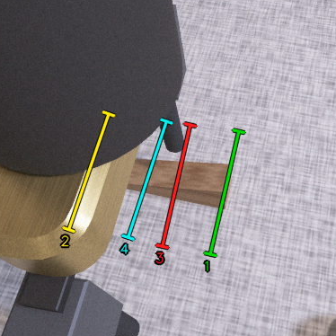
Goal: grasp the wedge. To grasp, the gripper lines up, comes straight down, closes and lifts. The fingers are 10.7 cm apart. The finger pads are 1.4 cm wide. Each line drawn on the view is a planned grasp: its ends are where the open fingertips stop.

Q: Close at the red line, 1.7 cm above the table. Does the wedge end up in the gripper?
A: Yes.
